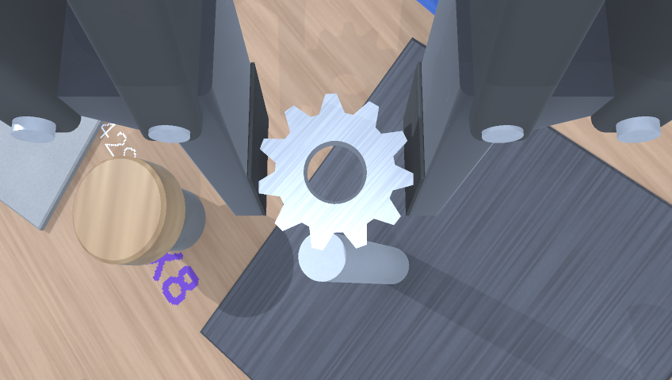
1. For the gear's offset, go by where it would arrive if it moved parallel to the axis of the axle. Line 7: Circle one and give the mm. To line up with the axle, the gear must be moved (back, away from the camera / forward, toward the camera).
Back, away from the camera, 0.6 mm
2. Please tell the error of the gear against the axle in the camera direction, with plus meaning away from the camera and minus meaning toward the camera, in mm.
-0.6 mm
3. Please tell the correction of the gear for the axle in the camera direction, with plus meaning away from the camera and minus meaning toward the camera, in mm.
+0.6 mm
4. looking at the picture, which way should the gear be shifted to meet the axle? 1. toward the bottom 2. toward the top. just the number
1
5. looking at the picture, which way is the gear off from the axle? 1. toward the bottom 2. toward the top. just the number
2
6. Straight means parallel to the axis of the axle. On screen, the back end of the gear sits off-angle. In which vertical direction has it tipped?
Down
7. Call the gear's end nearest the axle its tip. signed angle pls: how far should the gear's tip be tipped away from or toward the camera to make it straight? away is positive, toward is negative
-20°
